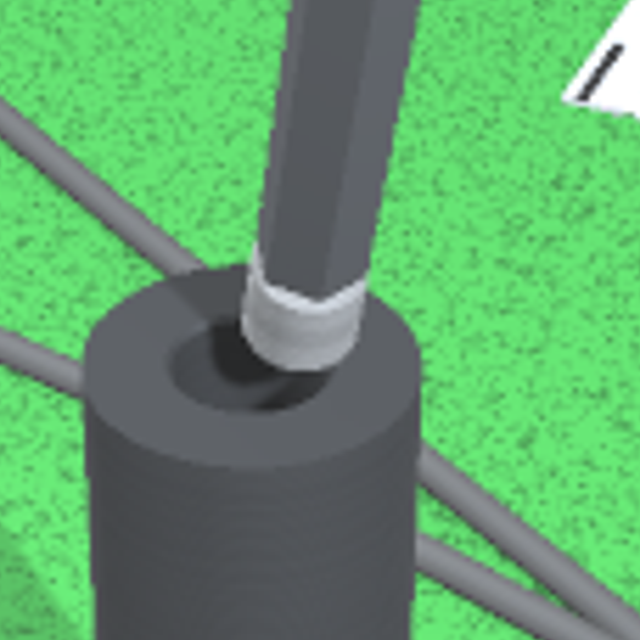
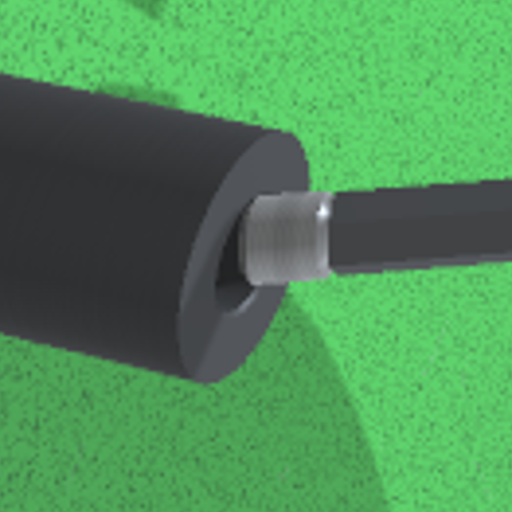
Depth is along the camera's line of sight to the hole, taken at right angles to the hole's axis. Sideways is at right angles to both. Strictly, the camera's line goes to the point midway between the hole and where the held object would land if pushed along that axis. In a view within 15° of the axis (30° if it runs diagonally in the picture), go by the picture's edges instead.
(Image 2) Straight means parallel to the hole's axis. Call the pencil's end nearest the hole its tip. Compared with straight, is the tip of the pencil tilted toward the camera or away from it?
The tip is tilted 9° toward the camera.
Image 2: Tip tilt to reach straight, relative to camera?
9° away from the camera.
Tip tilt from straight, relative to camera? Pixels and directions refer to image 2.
9° toward the camera.
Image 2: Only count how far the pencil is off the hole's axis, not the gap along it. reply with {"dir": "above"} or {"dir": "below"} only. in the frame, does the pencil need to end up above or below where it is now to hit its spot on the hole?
{"dir": "below"}
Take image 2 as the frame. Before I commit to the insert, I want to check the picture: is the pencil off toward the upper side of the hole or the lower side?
It's off toward the upper side in the picture.
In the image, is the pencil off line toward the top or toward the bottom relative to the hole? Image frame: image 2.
Toward the top
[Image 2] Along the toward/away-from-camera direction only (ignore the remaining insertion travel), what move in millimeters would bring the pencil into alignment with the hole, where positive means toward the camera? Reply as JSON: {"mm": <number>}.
{"mm": -4.0}
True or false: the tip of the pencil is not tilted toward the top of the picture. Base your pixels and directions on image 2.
True
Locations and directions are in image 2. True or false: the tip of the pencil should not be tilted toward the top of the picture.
False
